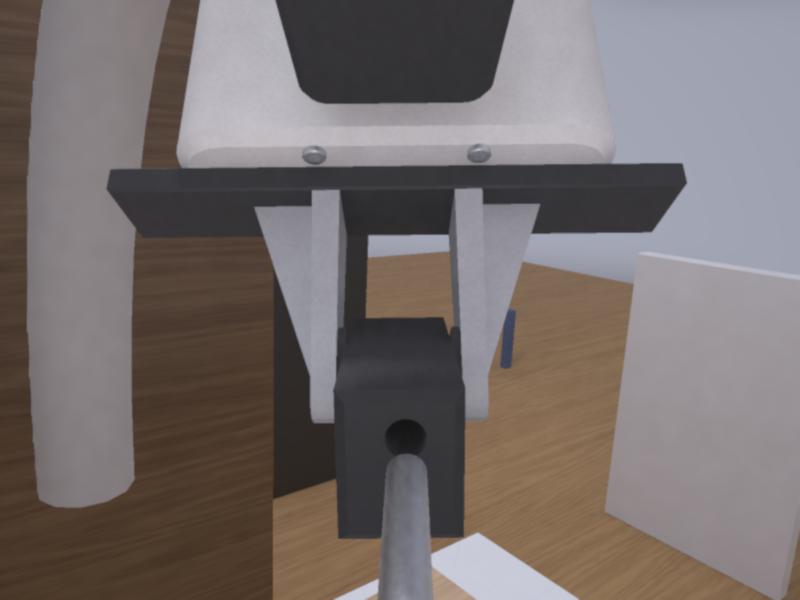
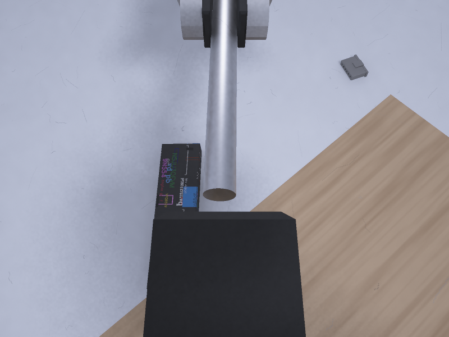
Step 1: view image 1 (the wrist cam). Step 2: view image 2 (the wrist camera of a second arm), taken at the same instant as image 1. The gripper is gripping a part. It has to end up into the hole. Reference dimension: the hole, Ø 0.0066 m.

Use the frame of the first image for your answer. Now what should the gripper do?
Tilt the part's tail end 2 deg closer to the camera, pivoting on its tip. Shift the part 2.7 mm closer to the camera. Then push it straight in.
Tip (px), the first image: (406, 472)
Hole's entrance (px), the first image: (405, 438)
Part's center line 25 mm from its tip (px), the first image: (405, 587)
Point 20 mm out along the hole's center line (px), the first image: (407, 505)
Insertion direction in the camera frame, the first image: [-0.01, -0.20, 0.98]
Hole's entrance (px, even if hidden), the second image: (219, 222)
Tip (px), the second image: (219, 195)
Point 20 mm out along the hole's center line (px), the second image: (219, 119)
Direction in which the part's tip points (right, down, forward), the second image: [-0.02, 0.89, -0.46]
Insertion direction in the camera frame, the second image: [0.00, 0.91, -0.42]
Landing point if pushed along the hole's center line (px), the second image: (219, 226)
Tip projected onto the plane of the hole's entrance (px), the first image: (406, 454)
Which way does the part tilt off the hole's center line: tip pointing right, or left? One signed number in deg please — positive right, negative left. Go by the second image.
-1
